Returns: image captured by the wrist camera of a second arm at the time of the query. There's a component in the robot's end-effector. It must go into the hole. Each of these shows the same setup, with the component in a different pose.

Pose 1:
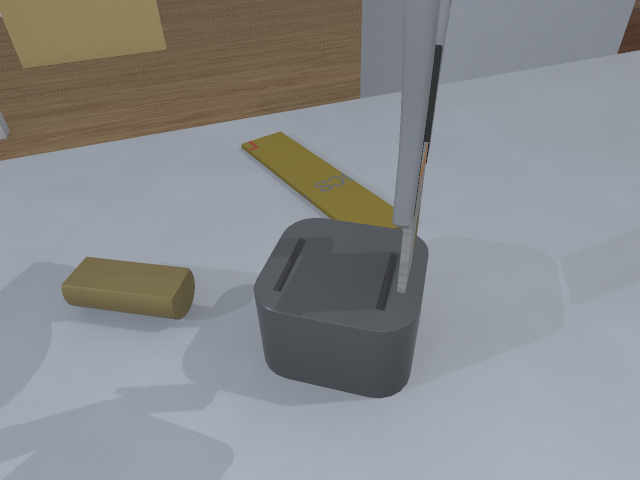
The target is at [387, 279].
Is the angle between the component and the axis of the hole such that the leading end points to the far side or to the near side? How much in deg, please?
Near side, 2°
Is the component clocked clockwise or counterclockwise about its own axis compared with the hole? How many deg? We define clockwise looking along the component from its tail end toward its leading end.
0°
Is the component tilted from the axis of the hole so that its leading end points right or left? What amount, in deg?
0°
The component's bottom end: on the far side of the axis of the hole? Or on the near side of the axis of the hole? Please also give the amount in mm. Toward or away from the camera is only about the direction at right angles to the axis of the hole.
Far side, 1.6 mm
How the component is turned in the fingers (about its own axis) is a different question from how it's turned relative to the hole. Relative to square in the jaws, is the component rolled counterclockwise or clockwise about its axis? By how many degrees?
0°
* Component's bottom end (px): [407, 265]
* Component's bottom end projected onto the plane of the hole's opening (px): [405, 277]
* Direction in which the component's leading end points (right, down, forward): [0.02, 0.81, 0.59]

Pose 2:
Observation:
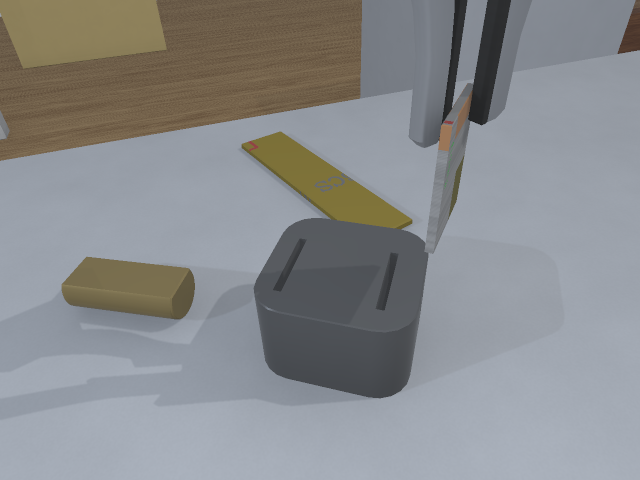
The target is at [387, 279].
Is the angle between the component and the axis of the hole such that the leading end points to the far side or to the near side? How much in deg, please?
0°
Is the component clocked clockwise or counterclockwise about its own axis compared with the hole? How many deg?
Clockwise, 9°
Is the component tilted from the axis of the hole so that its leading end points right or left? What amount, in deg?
0°
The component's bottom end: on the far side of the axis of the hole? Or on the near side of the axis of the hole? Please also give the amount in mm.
Near side, 1.1 mm
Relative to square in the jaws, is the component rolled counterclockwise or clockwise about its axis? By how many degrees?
Counterclockwise, 29°
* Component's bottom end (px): [441, 225]
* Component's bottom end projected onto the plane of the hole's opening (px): [431, 287]
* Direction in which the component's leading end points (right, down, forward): [0.03, 0.79, 0.62]

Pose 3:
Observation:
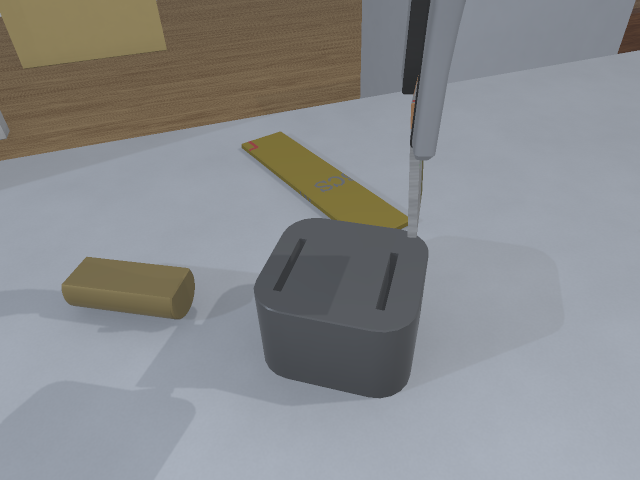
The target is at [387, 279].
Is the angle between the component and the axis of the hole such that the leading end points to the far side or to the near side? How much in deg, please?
Near side, 5°
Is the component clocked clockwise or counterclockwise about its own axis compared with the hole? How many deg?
Counterclockwise, 3°
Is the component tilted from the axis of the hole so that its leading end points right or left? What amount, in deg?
Right, 3°
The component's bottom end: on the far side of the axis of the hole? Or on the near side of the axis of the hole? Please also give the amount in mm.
Far side, 1.2 mm
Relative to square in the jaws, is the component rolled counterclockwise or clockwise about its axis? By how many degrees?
Clockwise, 9°
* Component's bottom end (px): [415, 212]
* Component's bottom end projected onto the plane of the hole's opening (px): [408, 278]
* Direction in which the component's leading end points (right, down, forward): [0.08, 0.84, 0.54]

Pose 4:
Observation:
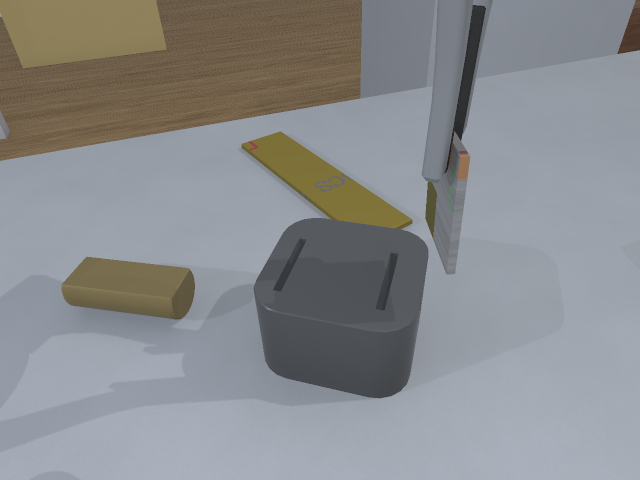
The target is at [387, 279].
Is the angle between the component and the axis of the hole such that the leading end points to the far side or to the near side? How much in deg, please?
0°
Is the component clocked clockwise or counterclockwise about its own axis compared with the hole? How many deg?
Counterclockwise, 18°
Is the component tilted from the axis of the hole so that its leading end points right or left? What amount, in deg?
Right, 3°
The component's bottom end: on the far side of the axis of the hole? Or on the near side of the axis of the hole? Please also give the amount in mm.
Near side, 0.1 mm
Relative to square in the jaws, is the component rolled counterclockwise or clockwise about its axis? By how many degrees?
Counterclockwise, 27°
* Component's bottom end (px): [438, 244]
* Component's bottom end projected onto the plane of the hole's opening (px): [432, 285]
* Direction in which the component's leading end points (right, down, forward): [0.07, 0.79, 0.61]

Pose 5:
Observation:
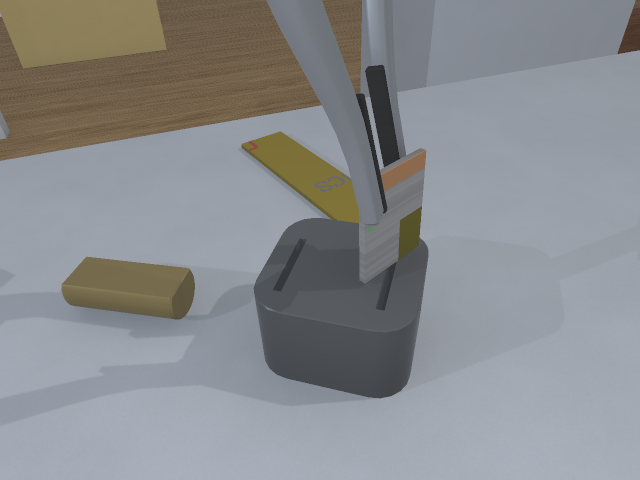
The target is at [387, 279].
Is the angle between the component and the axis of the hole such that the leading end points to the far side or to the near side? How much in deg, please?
Near side, 2°
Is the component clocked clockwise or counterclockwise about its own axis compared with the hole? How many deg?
Clockwise, 31°
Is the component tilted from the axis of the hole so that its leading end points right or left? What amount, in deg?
Right, 2°
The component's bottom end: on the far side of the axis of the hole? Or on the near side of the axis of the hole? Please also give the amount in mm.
Far side, 5.6 mm
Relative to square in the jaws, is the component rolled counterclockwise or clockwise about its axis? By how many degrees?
Clockwise, 25°
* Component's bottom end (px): [390, 262]
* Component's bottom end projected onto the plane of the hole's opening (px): [390, 266]
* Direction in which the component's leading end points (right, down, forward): [0.06, 0.81, 0.59]

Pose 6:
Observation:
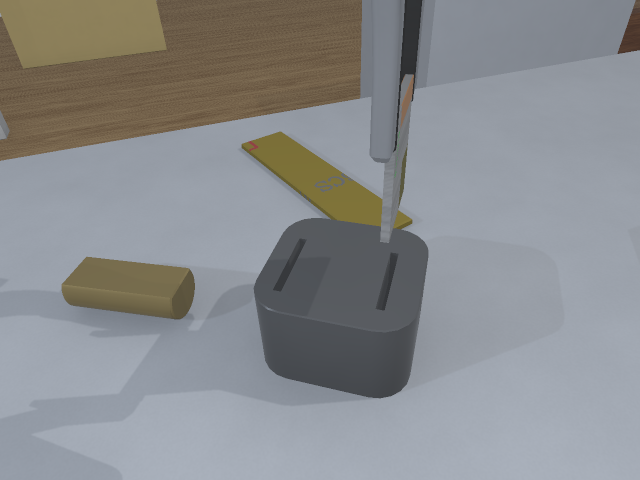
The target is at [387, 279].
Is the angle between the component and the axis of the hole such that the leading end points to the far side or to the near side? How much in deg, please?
0°
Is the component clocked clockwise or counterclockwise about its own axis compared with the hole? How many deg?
0°
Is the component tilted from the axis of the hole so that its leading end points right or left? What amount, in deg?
0°
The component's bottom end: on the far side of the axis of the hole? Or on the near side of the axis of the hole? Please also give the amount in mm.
0.0 mm
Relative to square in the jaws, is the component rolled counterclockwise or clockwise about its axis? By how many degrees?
0°
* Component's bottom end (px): [392, 214]
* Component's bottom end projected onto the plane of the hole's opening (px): [387, 279]
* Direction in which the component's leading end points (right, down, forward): [0.03, 0.79, 0.62]

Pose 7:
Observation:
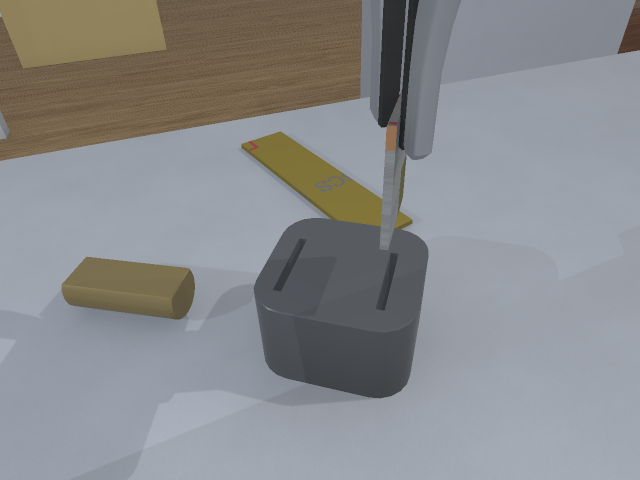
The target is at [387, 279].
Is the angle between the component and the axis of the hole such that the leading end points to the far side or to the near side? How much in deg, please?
0°
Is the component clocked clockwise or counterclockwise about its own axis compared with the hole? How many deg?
0°
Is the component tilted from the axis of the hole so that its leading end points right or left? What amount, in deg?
0°
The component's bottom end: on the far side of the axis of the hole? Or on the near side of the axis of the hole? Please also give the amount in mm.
0.0 mm
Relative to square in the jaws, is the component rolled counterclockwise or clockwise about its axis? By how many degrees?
Clockwise, 32°
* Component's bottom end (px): [392, 221]
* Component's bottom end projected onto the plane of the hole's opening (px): [387, 279]
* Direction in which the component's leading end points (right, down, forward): [0.03, 0.79, 0.62]
